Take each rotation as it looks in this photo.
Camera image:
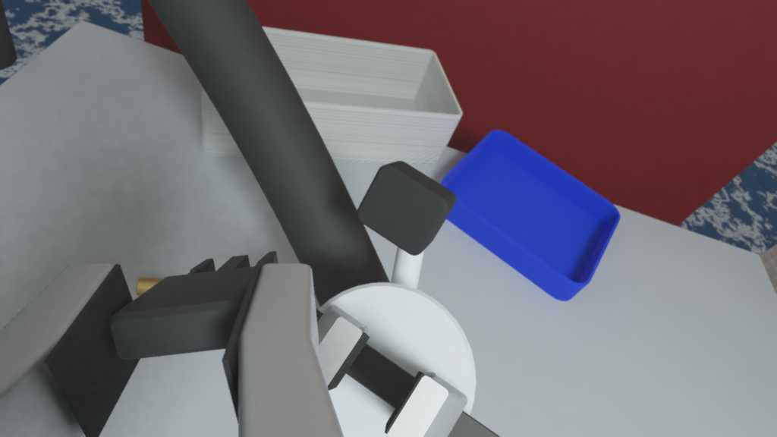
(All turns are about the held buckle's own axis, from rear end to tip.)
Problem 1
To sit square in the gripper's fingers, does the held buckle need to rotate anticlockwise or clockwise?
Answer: clockwise
